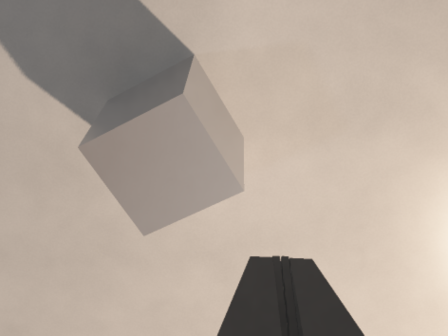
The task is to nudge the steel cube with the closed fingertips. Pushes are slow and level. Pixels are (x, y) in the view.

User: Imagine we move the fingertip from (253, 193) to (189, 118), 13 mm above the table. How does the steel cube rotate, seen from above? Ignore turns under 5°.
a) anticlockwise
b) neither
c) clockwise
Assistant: a
